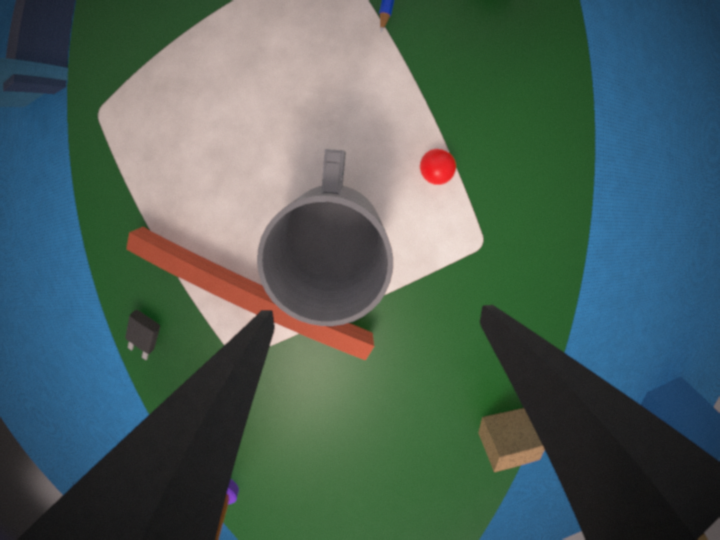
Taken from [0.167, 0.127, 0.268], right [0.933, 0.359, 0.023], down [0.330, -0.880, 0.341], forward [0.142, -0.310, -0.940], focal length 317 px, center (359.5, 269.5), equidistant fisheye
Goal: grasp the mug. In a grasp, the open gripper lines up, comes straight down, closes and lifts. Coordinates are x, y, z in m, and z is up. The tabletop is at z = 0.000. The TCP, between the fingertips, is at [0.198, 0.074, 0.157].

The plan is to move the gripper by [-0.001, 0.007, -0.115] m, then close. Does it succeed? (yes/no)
yes

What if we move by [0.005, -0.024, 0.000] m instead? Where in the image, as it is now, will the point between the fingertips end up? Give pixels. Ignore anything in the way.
[369, 367]

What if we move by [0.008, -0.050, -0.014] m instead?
[354, 388]
